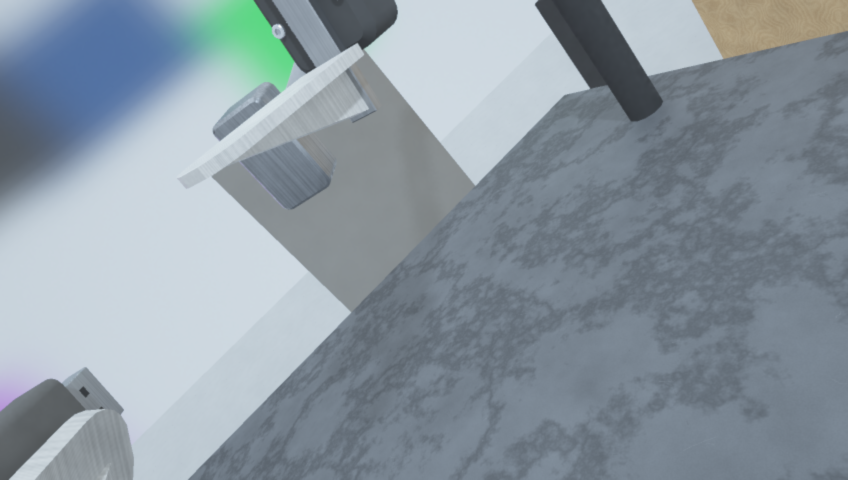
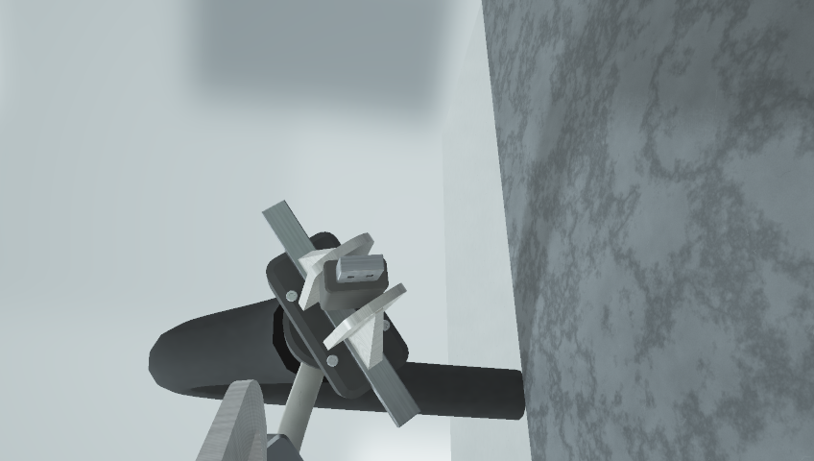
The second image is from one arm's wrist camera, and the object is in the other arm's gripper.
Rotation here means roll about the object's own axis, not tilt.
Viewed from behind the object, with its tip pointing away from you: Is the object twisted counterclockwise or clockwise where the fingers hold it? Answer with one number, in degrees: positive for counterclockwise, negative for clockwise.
29
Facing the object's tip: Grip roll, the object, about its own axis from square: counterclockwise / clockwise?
Clockwise
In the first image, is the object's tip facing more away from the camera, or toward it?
Away
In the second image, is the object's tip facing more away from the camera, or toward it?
Toward
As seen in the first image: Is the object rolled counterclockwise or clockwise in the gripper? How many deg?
29 degrees counterclockwise
